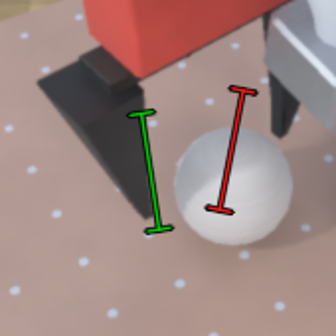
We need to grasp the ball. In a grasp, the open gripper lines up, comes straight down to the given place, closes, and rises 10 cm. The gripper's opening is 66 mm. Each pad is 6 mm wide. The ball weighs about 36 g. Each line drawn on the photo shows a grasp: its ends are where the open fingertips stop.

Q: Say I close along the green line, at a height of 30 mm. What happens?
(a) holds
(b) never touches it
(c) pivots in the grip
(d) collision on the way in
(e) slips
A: b
